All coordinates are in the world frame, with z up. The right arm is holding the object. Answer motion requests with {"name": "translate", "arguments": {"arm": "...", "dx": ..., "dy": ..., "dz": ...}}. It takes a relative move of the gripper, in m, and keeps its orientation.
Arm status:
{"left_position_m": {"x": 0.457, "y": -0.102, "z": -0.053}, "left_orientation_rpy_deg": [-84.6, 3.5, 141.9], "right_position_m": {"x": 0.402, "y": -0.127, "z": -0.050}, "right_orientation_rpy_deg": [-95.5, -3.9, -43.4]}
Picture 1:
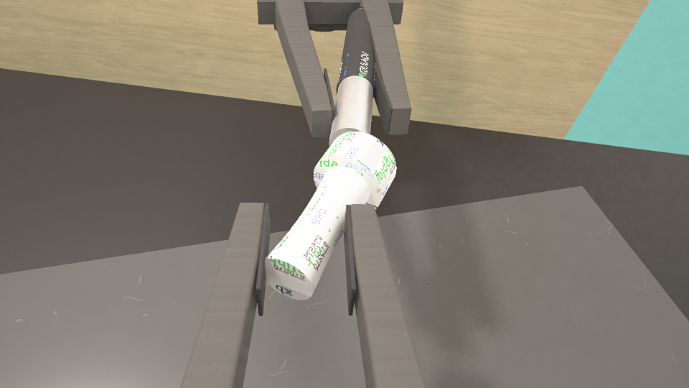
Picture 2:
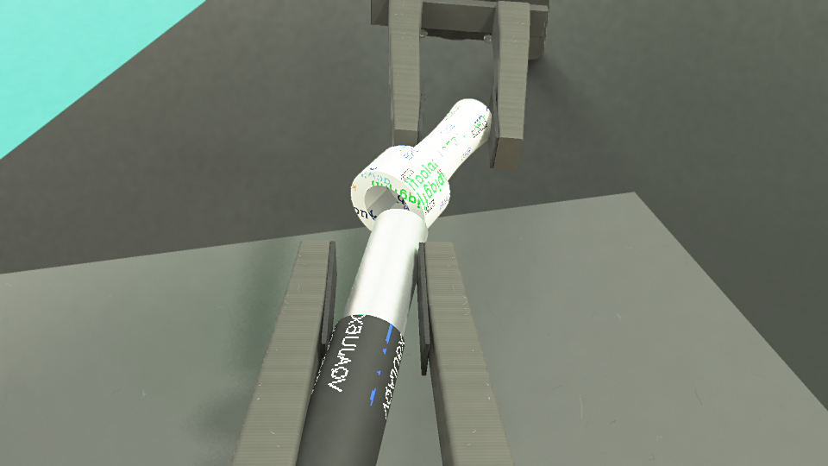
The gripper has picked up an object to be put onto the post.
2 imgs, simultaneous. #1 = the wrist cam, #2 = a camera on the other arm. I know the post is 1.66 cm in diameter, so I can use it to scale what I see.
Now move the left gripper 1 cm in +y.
{"name": "translate", "arguments": {"arm": "left", "dx": 0.000, "dy": 0.010, "dz": 0.000}}
